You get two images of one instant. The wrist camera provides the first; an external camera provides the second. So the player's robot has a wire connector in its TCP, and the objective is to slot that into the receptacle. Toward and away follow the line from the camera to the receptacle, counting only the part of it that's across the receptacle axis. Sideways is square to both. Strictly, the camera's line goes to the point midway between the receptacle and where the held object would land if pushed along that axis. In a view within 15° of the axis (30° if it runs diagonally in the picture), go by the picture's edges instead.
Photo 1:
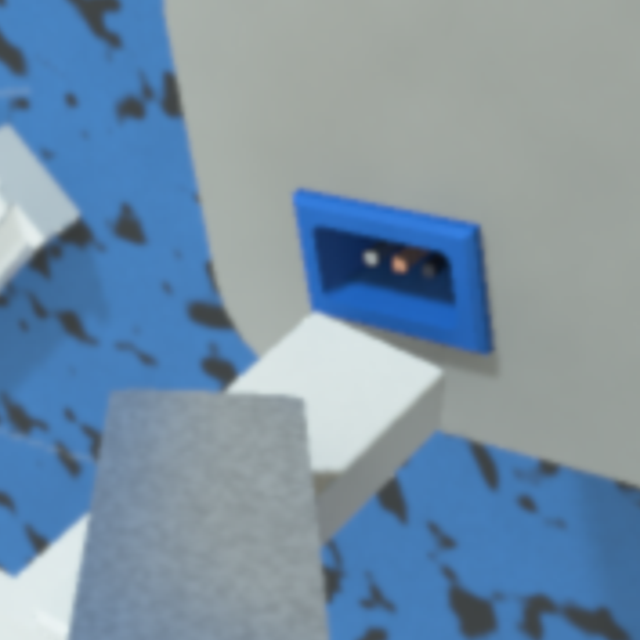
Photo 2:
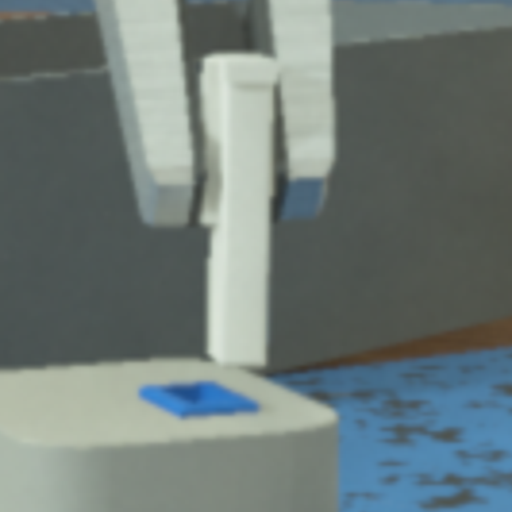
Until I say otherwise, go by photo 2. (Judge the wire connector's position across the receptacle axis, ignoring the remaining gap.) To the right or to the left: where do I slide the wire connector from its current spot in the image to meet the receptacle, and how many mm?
To the left, 4 mm

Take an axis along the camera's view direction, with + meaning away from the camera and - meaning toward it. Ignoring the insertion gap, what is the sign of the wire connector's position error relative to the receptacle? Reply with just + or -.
+

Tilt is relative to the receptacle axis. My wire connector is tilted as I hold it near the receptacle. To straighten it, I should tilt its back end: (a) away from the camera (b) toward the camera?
b

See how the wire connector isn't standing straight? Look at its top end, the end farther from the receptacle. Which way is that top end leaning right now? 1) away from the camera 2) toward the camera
1

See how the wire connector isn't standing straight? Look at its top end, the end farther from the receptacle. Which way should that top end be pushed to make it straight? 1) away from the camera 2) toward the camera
2
